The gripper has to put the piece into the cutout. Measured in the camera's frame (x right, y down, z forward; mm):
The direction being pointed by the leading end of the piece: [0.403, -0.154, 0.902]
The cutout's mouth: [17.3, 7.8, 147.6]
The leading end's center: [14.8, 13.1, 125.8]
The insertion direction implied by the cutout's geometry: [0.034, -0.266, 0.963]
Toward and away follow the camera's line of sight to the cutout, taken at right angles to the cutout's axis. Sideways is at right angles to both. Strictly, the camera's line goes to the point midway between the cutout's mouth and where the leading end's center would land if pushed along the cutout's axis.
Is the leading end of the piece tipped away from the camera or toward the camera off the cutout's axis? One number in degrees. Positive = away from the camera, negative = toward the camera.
11
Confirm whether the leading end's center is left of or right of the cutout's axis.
left
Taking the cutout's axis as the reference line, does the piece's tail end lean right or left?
left
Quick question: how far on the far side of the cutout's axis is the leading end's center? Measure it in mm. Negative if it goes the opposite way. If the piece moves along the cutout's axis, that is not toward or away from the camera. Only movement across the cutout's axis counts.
-1
